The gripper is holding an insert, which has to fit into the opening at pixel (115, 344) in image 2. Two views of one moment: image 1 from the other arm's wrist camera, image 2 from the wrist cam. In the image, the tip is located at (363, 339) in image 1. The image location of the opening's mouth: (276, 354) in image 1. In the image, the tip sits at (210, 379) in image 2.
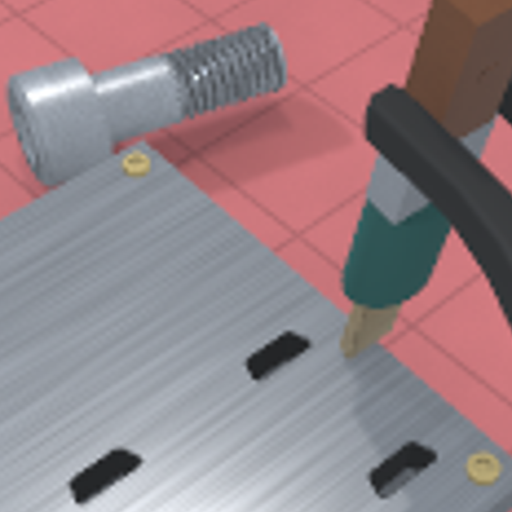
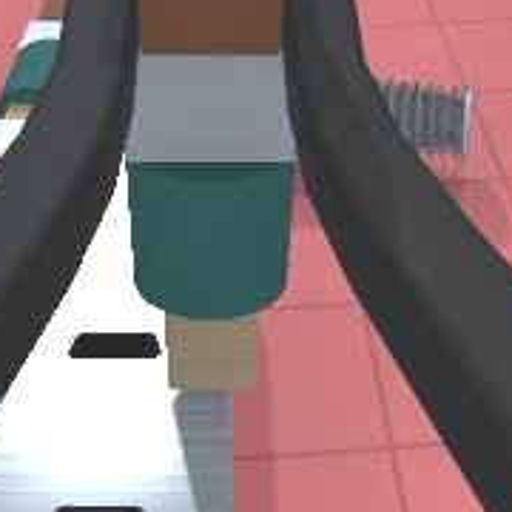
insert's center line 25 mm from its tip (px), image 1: (394, 254)
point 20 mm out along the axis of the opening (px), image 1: (275, 277)
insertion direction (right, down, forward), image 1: [-0.03, 0.65, 0.76]
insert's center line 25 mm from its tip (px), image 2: (210, 252)
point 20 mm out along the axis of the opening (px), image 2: (100, 227)
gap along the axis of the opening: 1.1 mm
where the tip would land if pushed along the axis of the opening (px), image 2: (210, 385)
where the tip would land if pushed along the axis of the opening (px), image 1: (362, 343)
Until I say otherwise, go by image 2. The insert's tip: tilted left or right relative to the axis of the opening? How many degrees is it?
1° left
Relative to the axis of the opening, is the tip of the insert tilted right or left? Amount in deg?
1° left
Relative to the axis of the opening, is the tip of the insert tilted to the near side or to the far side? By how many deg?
11° to the far side
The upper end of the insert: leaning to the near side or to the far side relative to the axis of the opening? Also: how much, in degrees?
11° to the near side
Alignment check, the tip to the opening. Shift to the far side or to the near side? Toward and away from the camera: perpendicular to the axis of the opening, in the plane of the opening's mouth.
far side
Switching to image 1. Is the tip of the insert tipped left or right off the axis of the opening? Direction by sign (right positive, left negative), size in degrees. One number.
-9
